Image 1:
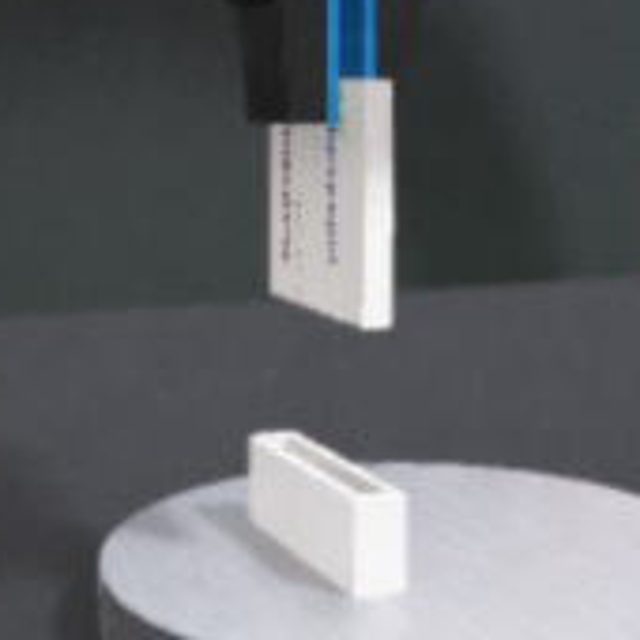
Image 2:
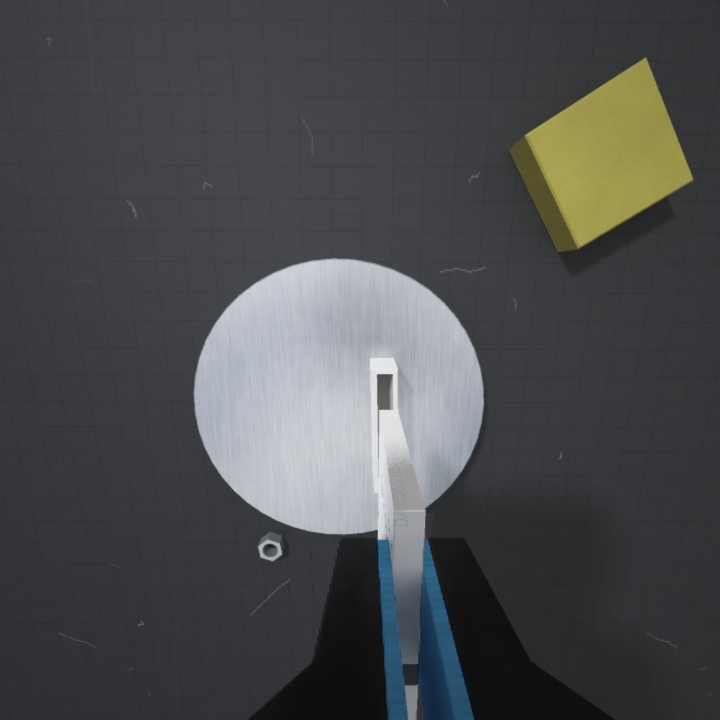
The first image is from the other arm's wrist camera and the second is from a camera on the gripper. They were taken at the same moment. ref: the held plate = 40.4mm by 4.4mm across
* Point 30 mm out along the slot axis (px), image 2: [394, 487]
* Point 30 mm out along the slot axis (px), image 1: [321, 288]
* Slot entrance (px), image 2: [385, 433]
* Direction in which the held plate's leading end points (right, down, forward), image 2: [0.00, -0.21, 0.98]
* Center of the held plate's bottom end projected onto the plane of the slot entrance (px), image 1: [326, 459]
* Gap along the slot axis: 26 mm
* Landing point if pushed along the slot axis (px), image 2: [381, 437]
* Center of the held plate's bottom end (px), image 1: [326, 308]
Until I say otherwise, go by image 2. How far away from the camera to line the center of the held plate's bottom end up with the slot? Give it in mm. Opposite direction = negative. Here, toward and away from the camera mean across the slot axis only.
-1
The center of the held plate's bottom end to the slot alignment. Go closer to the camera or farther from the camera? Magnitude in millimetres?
1 mm closer
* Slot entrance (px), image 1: [321, 462]
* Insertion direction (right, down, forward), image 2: [0.00, -0.20, 0.98]
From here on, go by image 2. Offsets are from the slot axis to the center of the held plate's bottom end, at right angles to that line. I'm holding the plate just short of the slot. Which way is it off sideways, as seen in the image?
Left.
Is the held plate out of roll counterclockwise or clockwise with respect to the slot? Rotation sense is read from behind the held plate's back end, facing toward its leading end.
Clockwise
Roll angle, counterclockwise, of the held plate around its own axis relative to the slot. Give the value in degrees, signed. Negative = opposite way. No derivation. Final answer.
-2
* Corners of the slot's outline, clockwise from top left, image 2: [376, 374], [393, 373], [394, 489], [378, 489]
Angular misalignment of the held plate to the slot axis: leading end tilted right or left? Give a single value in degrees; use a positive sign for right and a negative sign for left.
0
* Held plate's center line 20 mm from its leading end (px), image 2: [394, 541]
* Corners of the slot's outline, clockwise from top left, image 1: [262, 437], [288, 434], [390, 492], [360, 496]
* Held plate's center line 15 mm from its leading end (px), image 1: [326, 219]
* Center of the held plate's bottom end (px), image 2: [387, 483]
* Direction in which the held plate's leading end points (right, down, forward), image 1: [0.00, 0.98, 0.17]
